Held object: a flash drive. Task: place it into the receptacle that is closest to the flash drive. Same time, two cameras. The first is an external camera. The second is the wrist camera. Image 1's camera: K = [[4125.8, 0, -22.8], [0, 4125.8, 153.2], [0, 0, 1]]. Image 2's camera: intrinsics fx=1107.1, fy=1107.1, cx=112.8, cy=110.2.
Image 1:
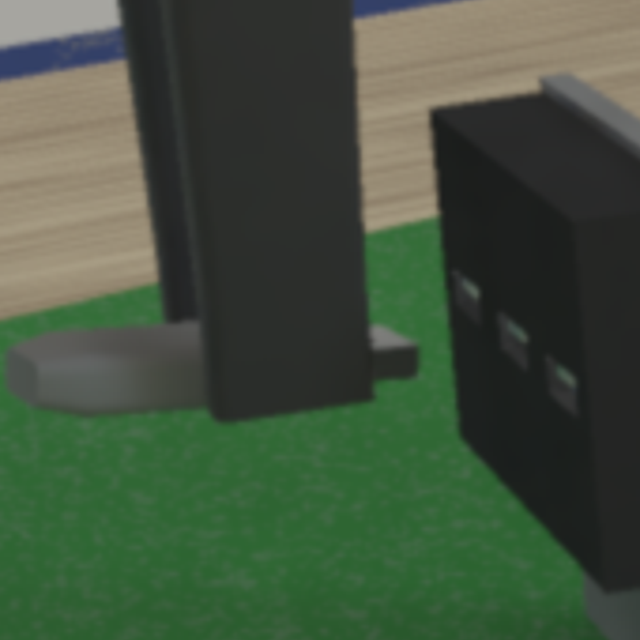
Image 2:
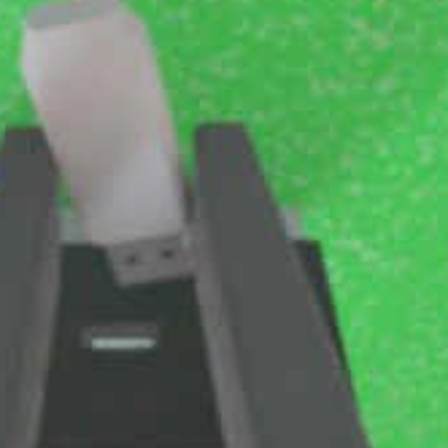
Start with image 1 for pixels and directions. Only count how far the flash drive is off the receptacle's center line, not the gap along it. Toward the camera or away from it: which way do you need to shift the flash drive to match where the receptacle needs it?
Toward

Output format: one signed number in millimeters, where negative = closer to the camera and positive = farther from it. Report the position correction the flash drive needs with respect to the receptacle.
-5

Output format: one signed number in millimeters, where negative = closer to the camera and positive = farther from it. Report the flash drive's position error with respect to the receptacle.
5

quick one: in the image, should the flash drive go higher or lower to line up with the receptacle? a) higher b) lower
b

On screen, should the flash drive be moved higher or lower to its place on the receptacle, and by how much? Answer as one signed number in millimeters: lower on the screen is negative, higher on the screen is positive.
-1 mm

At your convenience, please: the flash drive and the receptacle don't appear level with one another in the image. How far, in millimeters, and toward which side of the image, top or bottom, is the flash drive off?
Toward the top, 1 mm

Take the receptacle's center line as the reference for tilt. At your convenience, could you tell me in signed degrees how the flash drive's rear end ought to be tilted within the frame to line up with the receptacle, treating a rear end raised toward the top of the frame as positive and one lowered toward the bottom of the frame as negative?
-4°

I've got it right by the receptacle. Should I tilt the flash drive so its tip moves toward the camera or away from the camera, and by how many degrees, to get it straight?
Tip toward the camera, 14°
